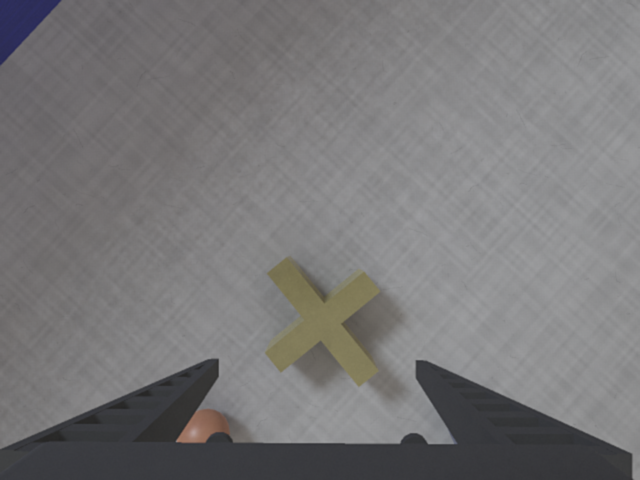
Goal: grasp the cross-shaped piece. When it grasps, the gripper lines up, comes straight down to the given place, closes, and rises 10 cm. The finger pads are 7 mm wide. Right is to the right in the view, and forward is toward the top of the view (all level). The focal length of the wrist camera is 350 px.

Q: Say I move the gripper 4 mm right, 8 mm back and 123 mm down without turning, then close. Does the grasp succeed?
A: Yes.

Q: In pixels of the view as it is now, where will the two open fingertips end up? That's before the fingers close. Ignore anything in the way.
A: (273, 319) and (374, 320)

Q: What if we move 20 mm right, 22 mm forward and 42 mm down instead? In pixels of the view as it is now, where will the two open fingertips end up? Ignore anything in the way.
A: (283, 292) and (431, 293)

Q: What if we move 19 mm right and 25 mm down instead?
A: (277, 347) and (441, 348)
